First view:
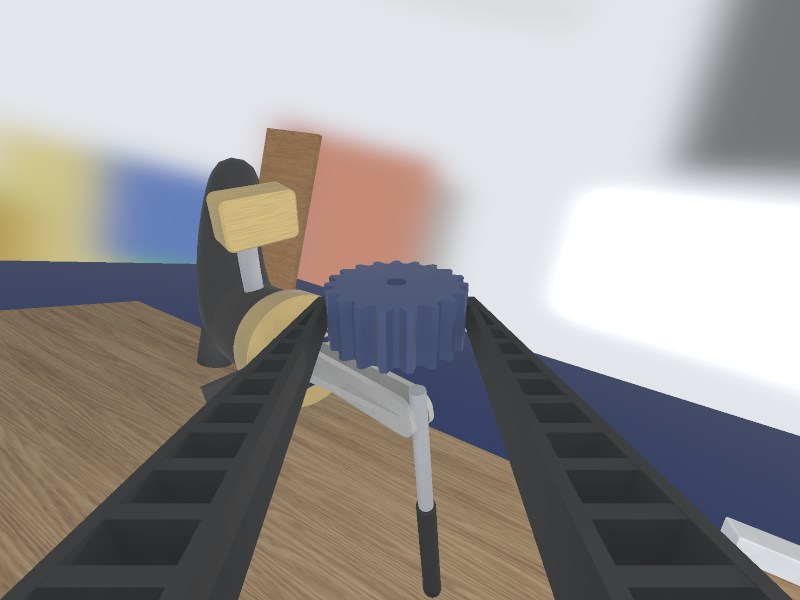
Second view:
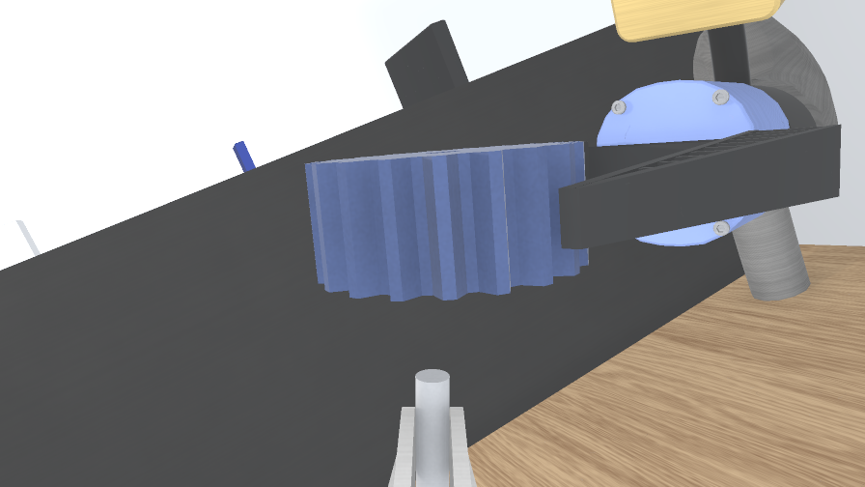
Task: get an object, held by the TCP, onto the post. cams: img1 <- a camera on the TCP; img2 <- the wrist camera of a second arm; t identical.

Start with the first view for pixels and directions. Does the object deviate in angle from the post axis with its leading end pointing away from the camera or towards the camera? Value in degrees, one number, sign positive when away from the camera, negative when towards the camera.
-1
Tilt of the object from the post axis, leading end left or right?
left
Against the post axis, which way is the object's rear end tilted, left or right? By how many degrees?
right, 5°
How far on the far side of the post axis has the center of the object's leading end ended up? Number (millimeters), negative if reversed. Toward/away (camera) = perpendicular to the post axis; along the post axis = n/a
1.9
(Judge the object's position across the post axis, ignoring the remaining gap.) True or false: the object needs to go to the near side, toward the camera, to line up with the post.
True
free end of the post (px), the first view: [417, 390]
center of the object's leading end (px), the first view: [396, 335]
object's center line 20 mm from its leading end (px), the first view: [396, 289]
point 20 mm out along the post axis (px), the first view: [414, 349]
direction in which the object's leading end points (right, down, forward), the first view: [0.00, 0.92, 0.38]
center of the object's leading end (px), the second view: [452, 266]
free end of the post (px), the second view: [432, 375]
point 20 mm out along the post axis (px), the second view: [432, 287]
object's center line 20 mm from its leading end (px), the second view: [444, 167]
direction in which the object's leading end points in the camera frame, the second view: [0.08, 0.98, 0.16]
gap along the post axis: 25.8 mm
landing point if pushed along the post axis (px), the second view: [451, 386]
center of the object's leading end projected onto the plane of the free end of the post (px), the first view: [401, 388]
